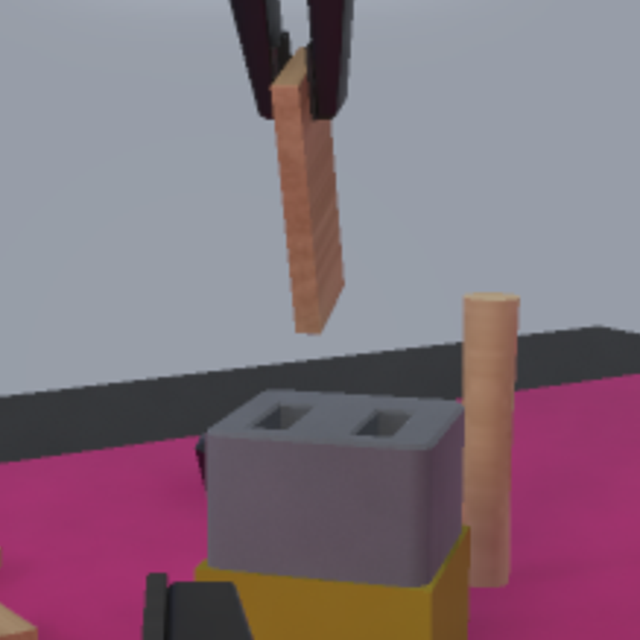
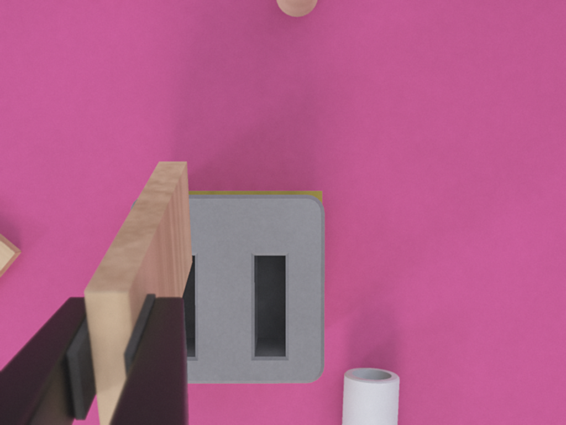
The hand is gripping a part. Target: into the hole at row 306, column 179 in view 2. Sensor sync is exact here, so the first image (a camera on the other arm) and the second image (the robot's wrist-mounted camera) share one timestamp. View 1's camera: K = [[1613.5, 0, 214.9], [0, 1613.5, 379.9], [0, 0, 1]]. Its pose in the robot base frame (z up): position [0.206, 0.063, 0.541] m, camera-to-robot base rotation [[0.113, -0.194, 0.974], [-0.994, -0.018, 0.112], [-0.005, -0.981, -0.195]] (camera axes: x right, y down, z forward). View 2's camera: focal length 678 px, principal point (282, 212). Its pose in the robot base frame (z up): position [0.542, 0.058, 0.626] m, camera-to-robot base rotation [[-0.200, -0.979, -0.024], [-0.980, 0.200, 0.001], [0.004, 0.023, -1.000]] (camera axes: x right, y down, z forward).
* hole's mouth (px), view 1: (282, 415)
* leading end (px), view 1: (320, 309)
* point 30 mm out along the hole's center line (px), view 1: (282, 267)
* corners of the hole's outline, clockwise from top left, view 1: (247, 426), (280, 402), (314, 405), (283, 429)
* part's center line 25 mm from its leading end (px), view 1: (310, 201)
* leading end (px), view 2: (176, 212)
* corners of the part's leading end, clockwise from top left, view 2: (159, 161), (187, 161), (192, 261), (166, 261)
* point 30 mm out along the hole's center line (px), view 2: (154, 333)
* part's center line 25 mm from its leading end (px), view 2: (154, 267)
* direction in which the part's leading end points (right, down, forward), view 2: [0.00, -0.36, 0.93]
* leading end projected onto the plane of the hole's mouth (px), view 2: (188, 210)
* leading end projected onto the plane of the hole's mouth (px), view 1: (320, 395)

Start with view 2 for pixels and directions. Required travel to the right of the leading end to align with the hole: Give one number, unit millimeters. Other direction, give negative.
-2.3

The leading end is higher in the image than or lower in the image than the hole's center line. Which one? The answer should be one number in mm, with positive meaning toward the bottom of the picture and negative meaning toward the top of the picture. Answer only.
-21.9

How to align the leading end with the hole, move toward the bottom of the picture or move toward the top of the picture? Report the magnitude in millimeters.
21.9 mm down

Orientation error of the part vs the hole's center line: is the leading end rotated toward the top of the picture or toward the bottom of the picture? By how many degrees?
20° up

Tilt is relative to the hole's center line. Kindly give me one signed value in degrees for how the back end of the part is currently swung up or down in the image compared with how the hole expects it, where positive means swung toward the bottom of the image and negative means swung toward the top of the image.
+20°

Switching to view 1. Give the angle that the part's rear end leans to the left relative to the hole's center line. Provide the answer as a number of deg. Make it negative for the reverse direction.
5
